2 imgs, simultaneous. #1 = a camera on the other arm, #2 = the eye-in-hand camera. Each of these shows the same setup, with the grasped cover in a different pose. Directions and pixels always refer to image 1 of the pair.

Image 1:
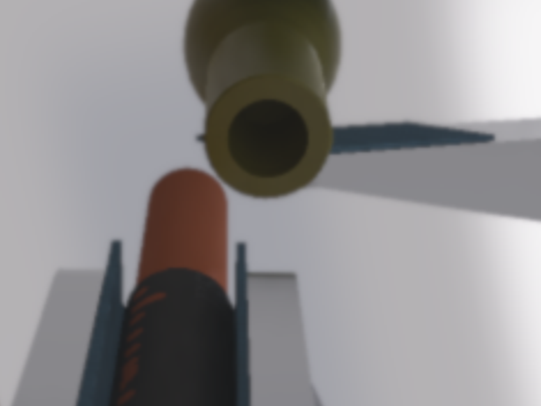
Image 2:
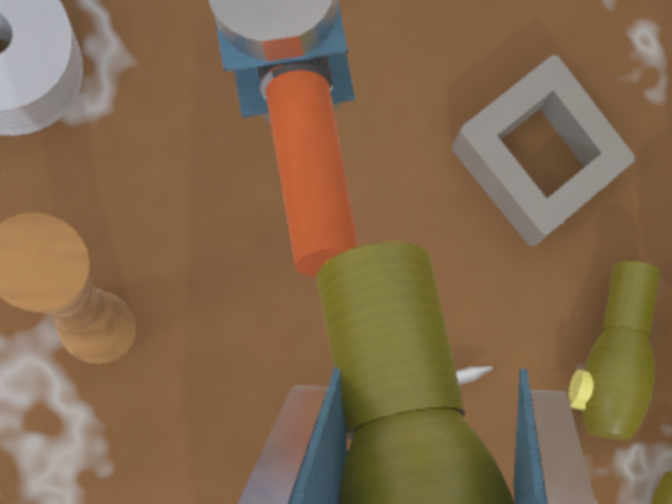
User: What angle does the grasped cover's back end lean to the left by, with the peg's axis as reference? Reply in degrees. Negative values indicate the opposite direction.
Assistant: 0
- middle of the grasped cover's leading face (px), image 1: [267, 139]
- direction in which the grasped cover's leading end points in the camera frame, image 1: [-0.02, 0.56, -0.83]

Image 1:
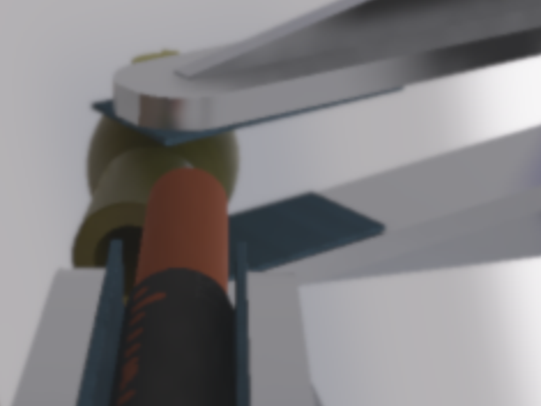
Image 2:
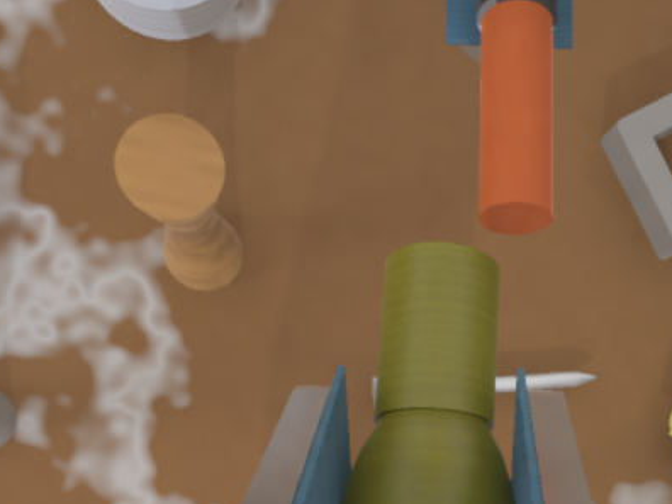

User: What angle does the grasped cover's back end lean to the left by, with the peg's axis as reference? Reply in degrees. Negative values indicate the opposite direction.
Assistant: -3
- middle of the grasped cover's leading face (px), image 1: [132, 262]
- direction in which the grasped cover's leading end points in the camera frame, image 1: [-0.07, 0.51, -0.86]

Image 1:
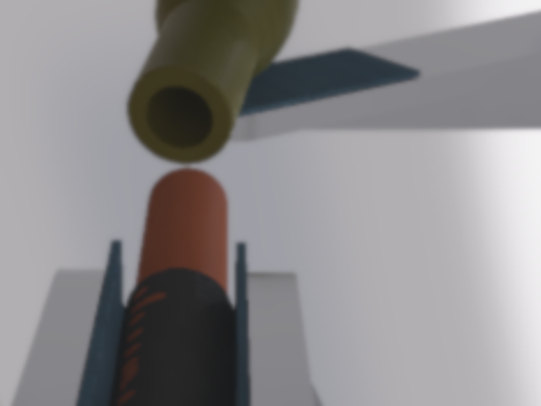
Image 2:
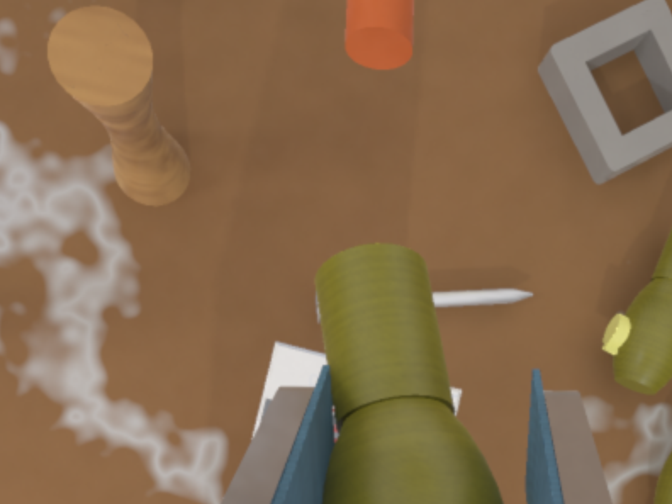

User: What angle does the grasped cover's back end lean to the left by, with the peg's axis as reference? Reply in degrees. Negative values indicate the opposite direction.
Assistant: -9
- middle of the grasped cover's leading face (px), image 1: [179, 117]
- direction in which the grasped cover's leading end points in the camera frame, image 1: [-0.19, 0.68, -0.71]

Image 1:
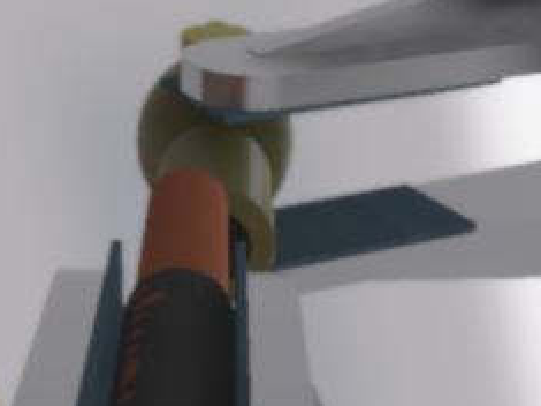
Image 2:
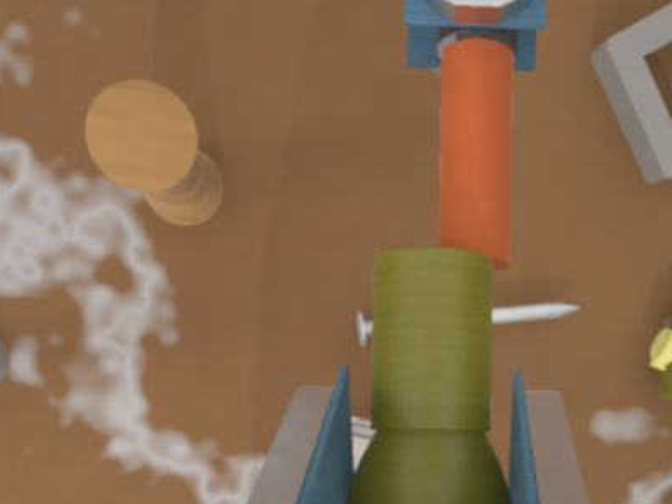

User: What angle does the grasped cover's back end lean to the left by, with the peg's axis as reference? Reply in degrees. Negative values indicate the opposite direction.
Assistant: 0
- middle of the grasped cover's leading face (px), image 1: [211, 247]
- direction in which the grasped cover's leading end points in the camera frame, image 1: [-0.02, 0.54, -0.84]

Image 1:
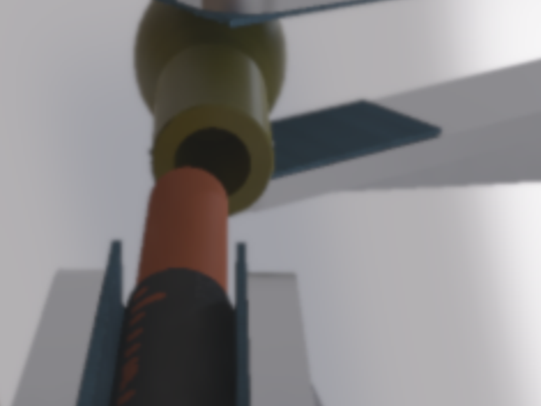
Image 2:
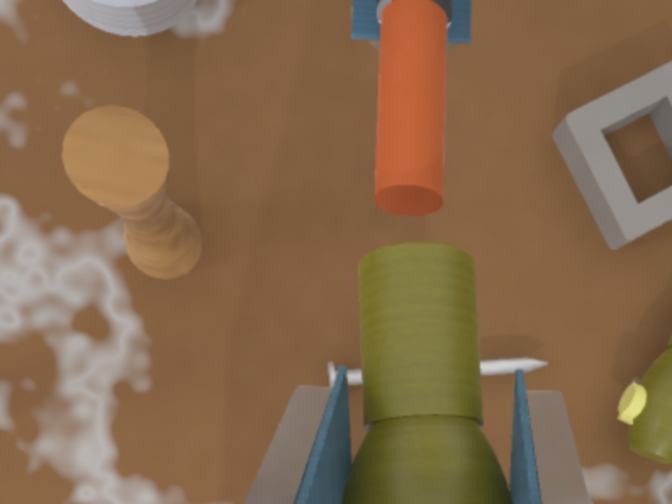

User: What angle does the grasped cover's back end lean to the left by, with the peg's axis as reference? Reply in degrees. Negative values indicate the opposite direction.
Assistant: +1
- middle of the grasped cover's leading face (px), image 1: [212, 164]
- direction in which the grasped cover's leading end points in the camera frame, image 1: [0.01, 0.60, -0.80]
